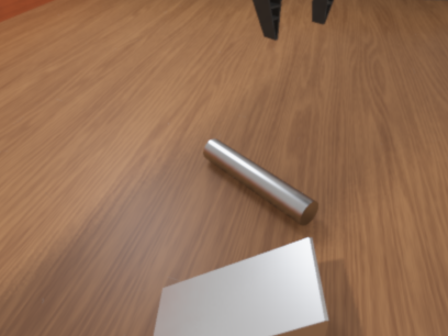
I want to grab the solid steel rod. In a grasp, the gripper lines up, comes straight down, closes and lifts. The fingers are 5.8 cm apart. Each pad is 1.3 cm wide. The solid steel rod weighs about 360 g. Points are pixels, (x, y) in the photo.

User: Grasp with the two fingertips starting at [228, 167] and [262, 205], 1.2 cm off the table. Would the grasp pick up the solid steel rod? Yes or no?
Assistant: No
